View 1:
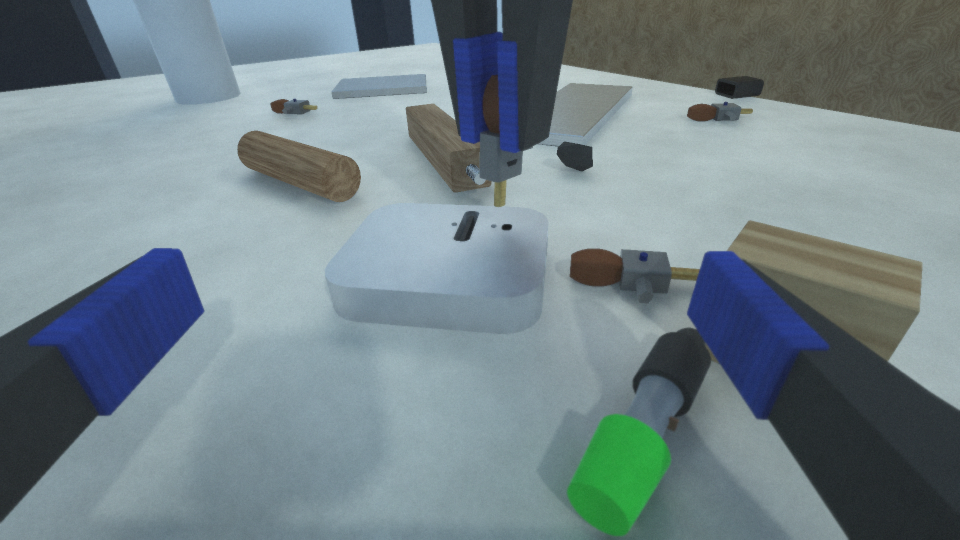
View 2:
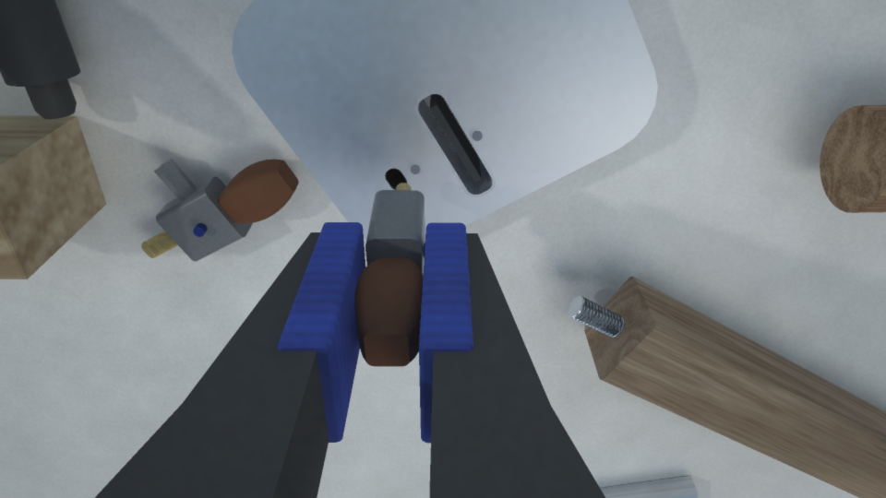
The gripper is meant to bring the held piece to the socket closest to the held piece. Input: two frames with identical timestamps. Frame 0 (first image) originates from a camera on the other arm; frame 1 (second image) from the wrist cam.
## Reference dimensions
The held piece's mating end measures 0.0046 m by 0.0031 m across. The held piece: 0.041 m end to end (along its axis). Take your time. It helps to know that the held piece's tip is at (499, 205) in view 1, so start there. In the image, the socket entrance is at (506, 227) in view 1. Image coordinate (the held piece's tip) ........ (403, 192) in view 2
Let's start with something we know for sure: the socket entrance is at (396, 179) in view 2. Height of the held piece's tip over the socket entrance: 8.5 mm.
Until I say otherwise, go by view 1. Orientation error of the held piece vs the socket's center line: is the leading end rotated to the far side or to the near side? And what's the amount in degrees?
4° to the near side
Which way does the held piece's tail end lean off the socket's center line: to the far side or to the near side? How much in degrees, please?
4° to the far side
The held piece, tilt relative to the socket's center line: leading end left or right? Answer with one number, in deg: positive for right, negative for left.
-3
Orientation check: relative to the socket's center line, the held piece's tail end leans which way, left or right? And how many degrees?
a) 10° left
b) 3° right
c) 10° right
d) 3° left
b
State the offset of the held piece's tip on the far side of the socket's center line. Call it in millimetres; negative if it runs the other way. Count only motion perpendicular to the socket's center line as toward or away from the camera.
0.3
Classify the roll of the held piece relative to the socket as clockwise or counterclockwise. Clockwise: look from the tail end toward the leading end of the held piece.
clockwise
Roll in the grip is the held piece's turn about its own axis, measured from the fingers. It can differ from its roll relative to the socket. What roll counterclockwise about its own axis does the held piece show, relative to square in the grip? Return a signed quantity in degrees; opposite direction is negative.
0
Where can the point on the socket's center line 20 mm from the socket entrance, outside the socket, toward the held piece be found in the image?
(506, 173)
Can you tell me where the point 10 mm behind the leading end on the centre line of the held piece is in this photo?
(500, 176)
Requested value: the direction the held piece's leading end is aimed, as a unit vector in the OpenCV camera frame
[-0.02, 0.87, 0.49]
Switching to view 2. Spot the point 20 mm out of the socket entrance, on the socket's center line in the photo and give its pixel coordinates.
(388, 228)
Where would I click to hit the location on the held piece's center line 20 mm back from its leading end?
(397, 255)
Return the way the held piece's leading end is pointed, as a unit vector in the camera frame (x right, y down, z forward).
[0.00, -0.60, 0.80]
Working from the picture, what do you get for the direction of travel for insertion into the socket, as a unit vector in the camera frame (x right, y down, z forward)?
[0.00, -0.53, 0.85]
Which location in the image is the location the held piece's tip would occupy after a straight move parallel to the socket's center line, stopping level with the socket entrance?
(406, 174)
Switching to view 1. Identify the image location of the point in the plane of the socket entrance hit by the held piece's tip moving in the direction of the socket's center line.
(499, 226)
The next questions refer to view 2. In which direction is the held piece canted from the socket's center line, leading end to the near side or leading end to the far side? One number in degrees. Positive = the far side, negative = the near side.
-5
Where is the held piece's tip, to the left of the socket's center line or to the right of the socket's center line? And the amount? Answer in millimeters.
1.9 mm right
